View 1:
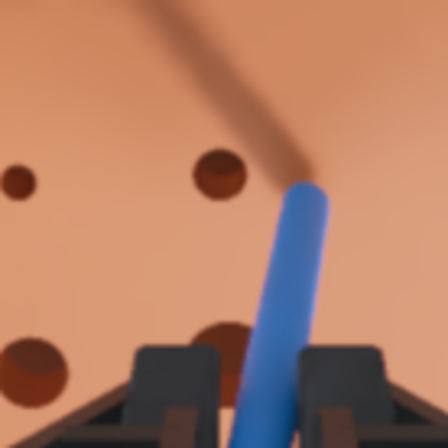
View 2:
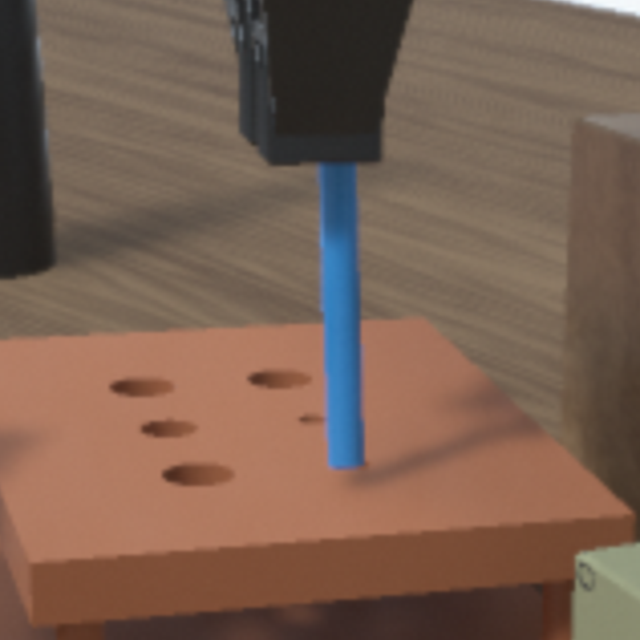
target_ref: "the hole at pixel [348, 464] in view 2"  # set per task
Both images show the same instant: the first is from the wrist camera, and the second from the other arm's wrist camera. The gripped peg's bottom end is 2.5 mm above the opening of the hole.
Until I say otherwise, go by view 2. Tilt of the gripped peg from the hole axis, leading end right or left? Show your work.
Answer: Leading end at [346, 464]
30 mm back along its center line: [338, 186]
If it were straight, that would be at [348, 190]
The difference has a component of 10.1 px left
At about 9.58 px/mm, that's 10.1 / 9.58 = 1.1 mm
Its tail end leans asin(1.1 / 30) = 2° that way, so its leading end points right
Answer: right
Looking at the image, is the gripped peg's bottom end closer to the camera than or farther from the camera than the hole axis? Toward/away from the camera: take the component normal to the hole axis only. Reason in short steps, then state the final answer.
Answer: View 2: leading end at [346, 464], hole at [348, 464]
View 1: leading end at [305, 205], hole at [220, 174]
Let g be the gap along the axis, d the offset away from view 2's camera, and s the offset to the right in view 2
s ≈ -0.3 mm
In view 2 it looks 0.0 mm out along the axis: 0.95 g + 0.32 d = 0.0
In view 1 it looks 7.3 mm across the axis (right is positive): -0.99 d + 0.15 s = 7.3
Solving: g = 2.5 mm, d = -7.4 mm
Answer: closer
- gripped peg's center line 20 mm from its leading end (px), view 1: [287, 304]
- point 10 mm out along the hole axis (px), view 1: [217, 216]
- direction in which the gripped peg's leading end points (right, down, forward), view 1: [0.09, -0.18, 0.98]
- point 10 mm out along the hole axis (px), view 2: [349, 378]
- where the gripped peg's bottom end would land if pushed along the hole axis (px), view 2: [346, 485]
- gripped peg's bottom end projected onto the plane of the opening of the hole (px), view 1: [305, 195]
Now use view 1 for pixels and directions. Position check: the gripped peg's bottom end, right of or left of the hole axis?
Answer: right
